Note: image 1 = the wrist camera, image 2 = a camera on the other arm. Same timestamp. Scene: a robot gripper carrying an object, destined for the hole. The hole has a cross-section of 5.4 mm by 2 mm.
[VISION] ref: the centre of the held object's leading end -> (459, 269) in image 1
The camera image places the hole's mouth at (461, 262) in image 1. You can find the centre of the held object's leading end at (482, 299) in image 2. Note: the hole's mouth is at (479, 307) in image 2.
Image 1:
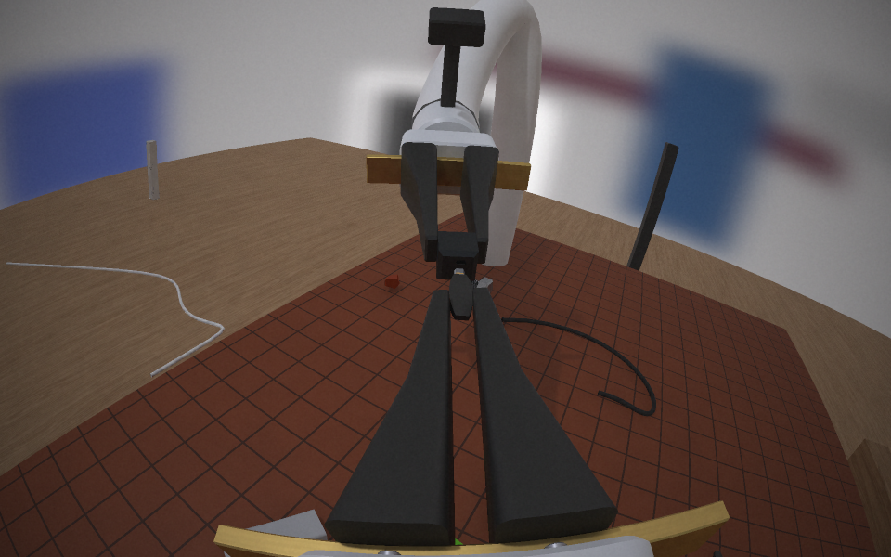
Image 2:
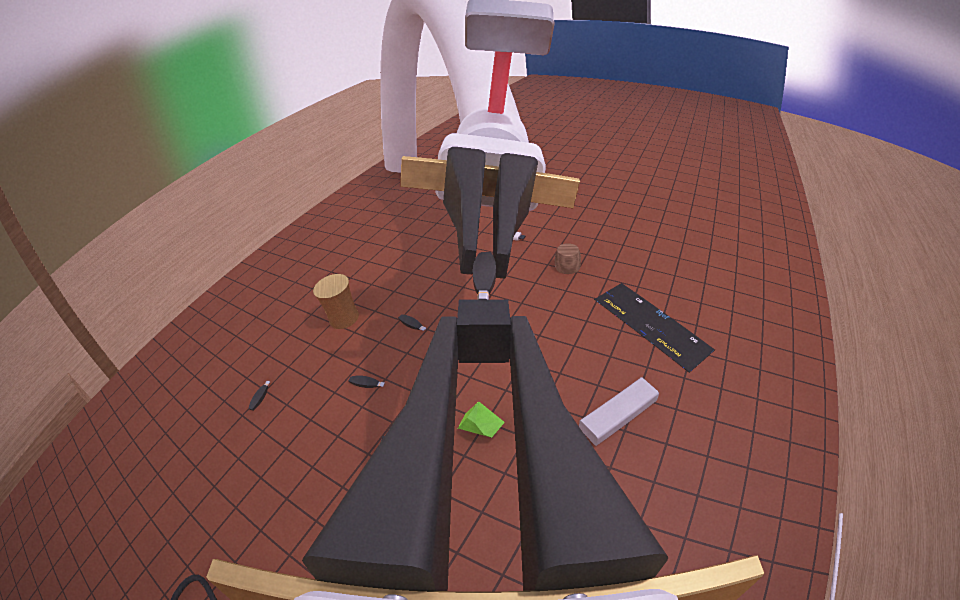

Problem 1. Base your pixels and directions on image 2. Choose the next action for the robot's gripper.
Swing the object's rear end 2° to the left and 5° away from the viewer, pivoting on its tip. Shift the object 1.3 mm to the left. Then guide it straight in.
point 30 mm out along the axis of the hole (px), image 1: (465, 301)
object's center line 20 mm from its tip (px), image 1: (460, 292)
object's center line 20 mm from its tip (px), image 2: (484, 274)
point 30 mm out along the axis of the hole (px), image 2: (480, 274)
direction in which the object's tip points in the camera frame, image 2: [-0.04, 0.60, -0.80]
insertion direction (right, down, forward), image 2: [0.00, 0.52, -0.86]
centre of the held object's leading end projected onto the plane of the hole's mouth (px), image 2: (482, 307)
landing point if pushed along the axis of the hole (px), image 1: (458, 262)
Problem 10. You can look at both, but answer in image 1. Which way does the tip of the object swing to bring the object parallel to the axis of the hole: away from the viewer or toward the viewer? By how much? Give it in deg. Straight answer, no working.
6° toward
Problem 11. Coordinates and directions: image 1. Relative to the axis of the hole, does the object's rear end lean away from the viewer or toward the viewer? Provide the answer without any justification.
toward
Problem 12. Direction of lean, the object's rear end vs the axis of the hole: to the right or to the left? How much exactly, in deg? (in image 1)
1° left
